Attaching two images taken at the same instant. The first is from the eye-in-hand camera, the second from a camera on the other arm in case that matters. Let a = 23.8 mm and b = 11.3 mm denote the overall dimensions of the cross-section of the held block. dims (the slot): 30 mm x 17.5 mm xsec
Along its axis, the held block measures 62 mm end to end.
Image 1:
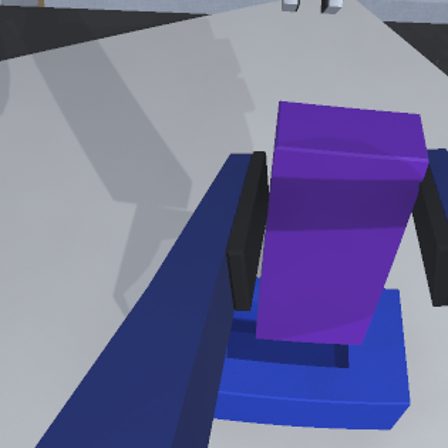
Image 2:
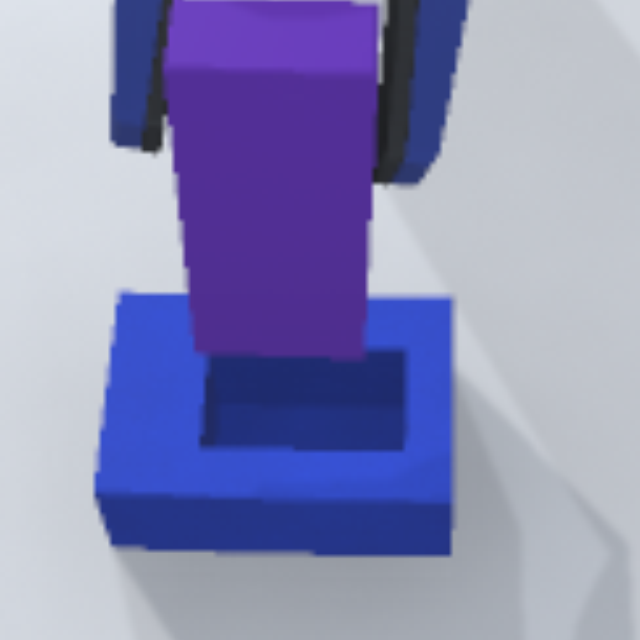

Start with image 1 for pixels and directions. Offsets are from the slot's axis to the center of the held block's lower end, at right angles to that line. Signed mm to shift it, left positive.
3.7 mm

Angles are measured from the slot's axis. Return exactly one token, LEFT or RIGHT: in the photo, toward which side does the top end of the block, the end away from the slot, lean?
LEFT

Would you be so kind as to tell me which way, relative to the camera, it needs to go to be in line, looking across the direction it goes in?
Away from the camera
